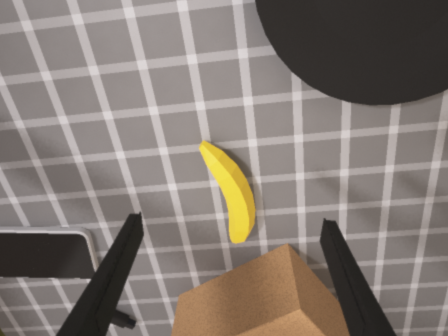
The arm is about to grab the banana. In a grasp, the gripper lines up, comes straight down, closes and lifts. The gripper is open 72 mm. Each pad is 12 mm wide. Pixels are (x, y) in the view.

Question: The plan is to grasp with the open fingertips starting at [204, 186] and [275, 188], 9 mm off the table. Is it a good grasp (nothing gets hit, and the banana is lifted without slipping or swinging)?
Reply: Yes.
